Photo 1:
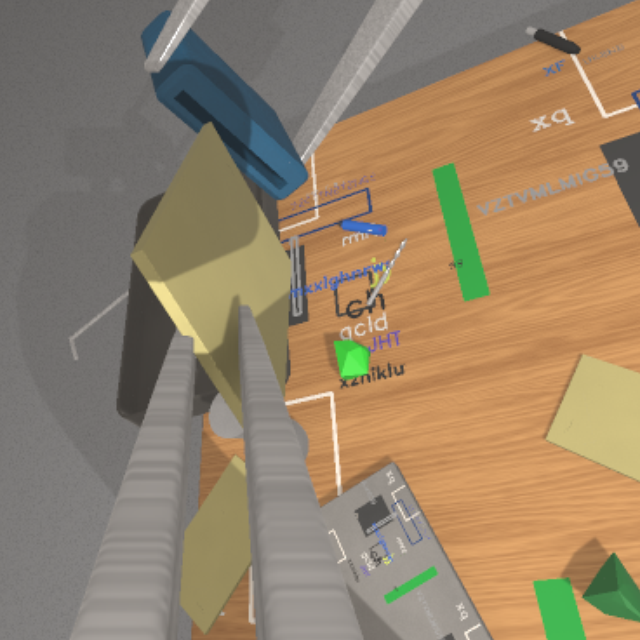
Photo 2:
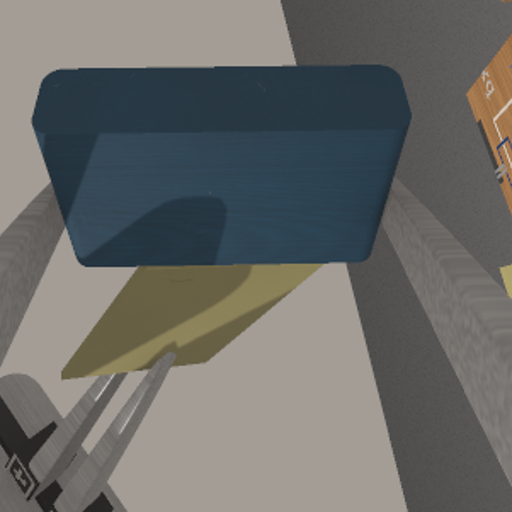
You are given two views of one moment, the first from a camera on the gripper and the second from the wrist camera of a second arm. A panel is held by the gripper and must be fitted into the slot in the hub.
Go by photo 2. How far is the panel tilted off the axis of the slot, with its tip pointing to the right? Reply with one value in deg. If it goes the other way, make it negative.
+23.6
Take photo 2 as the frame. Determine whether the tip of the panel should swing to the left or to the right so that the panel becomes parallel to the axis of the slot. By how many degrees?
23.6° left
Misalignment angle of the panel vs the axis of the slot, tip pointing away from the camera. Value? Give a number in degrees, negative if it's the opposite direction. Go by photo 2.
-2.9
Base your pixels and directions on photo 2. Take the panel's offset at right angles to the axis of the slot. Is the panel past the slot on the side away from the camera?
Yes
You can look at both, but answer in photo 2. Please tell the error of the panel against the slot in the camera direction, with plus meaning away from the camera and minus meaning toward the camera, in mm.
+4 mm
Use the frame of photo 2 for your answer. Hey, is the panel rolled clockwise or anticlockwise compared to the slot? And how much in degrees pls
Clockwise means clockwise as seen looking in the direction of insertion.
12.9° clockwise
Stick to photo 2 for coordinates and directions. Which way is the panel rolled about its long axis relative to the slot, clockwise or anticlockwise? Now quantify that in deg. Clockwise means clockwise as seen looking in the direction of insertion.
12.9° clockwise
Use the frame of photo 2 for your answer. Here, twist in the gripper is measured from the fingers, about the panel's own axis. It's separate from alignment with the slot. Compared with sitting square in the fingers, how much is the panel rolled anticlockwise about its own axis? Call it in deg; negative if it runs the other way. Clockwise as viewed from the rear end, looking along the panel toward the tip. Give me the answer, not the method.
+29.8
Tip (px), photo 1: [248, 195]
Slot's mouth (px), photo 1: [234, 143]
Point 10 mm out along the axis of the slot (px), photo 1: [241, 160]
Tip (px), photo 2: [241, 260]
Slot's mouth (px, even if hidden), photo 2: [221, 232]
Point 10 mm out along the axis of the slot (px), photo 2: [222, 255]
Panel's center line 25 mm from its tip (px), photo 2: [204, 298]
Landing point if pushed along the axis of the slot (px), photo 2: [242, 215]
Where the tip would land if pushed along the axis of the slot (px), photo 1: [234, 160]
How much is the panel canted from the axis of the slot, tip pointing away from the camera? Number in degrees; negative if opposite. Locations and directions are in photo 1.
+20.7
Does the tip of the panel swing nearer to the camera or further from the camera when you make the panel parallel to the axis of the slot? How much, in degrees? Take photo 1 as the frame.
20.7° nearer
